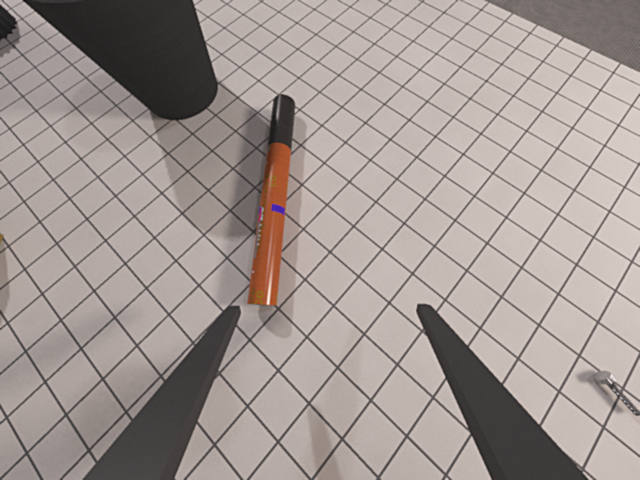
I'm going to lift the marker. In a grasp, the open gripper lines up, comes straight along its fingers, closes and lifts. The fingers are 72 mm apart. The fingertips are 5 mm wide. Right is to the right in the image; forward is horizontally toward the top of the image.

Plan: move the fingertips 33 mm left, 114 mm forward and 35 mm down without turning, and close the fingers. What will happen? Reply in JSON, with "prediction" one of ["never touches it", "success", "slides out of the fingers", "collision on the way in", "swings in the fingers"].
{"prediction": "success"}
